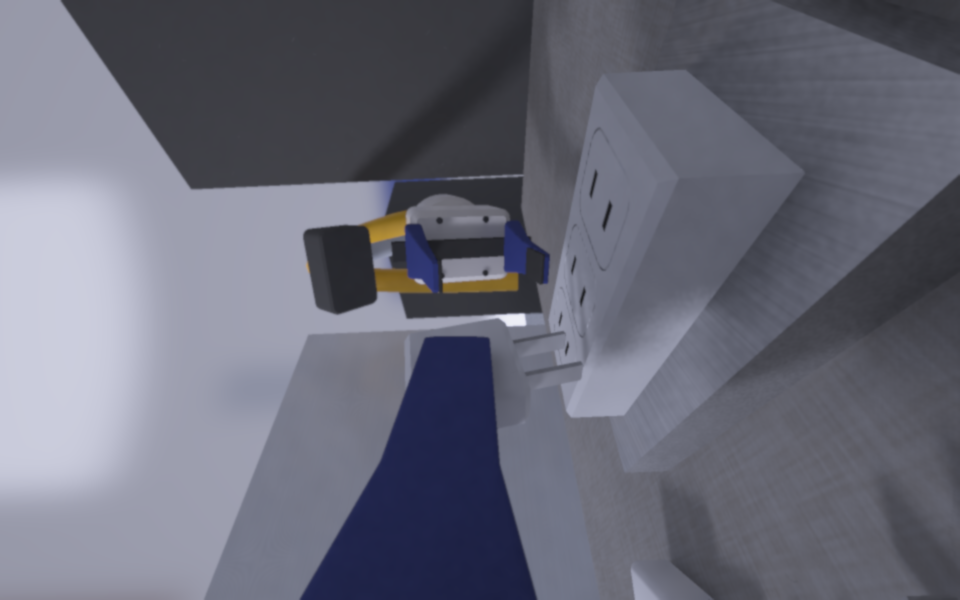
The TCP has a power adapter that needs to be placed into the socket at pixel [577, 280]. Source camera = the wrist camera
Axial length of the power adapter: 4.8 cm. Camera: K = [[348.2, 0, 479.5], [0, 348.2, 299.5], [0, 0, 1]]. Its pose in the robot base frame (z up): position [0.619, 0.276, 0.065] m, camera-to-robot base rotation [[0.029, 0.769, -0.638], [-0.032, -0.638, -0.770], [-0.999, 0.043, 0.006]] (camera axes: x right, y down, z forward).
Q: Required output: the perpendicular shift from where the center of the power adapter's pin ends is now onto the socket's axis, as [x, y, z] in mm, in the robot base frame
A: [-17.1, 13.2, 0.0]
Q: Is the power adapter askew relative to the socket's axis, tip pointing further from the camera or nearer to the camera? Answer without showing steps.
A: Further
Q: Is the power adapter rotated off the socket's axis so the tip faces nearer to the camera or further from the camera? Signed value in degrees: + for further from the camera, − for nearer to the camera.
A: 6
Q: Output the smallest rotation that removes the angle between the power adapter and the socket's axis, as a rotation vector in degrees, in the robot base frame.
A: [0, -10, 0]
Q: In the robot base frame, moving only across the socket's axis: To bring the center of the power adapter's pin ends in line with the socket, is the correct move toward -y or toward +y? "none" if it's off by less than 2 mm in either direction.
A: +y
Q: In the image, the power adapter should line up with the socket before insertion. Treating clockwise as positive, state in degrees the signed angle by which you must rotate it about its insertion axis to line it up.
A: +13°
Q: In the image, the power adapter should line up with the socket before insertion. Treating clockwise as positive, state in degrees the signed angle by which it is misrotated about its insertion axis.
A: -13°
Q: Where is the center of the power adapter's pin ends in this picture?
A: (572, 354)
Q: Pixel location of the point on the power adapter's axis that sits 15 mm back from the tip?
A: (523, 363)
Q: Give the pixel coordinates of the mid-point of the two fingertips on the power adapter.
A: (460, 369)
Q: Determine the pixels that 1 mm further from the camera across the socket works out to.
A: 1.0
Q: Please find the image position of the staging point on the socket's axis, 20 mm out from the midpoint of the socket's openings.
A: (510, 283)
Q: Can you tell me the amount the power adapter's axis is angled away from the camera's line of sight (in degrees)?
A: 71
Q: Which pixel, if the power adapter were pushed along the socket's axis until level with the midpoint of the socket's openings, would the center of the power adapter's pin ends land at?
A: (581, 353)
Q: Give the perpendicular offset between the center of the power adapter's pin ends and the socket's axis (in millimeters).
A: 21.6
